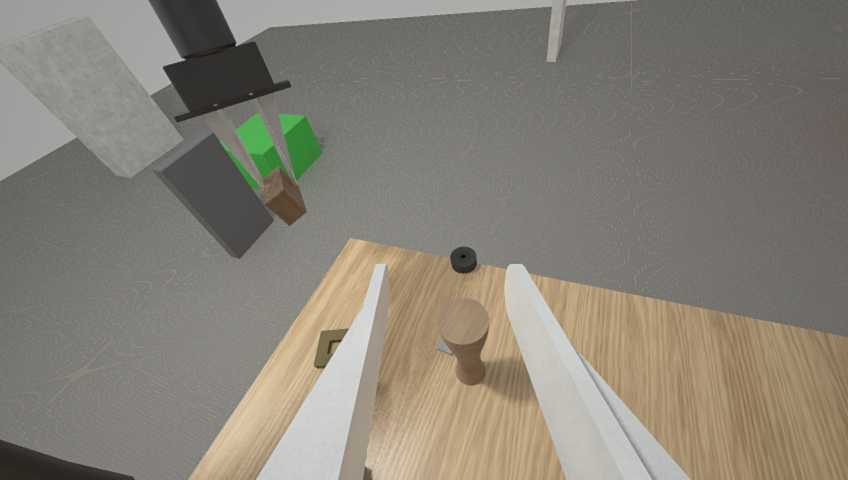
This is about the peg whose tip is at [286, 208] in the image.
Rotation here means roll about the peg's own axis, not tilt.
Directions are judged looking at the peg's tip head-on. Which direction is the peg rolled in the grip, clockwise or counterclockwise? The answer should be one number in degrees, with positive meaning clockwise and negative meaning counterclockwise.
-18.5
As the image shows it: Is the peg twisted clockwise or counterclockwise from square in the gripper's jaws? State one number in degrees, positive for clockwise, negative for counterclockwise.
-18.5
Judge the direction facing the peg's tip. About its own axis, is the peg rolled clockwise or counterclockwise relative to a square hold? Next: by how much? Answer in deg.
counterclockwise, 18.5°
